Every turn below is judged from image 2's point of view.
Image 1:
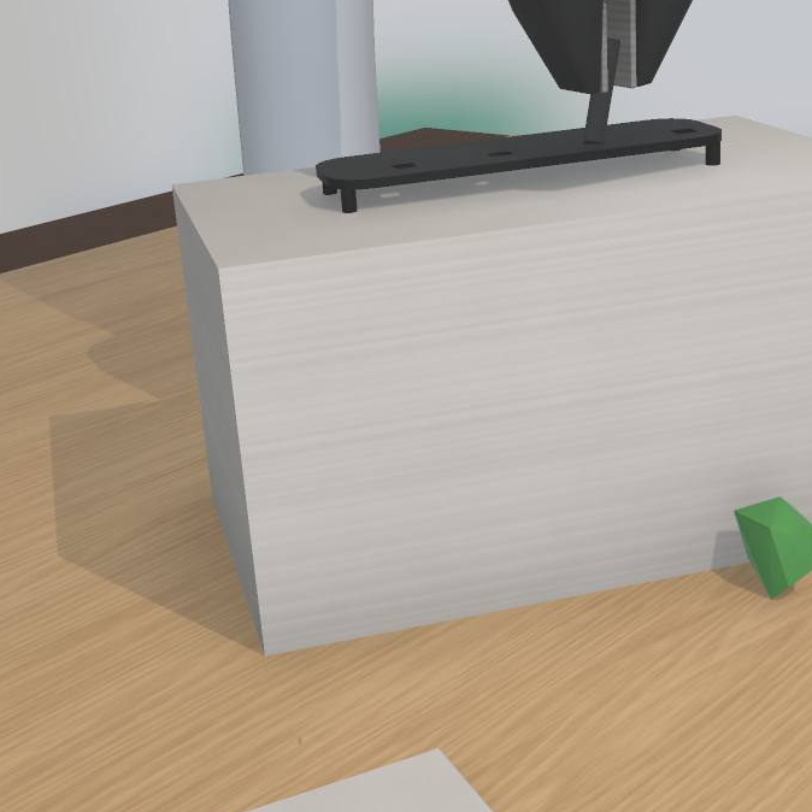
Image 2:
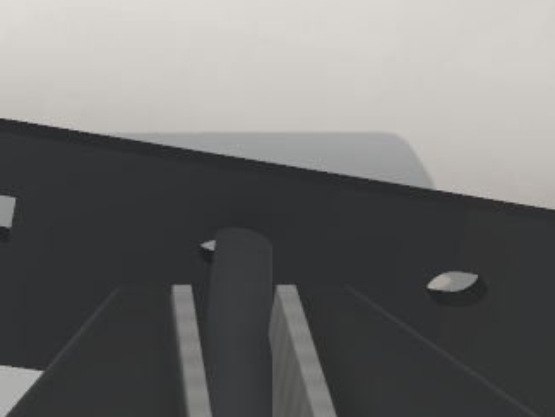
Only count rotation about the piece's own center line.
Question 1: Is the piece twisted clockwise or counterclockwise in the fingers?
Clockwise
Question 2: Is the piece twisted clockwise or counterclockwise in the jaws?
Clockwise
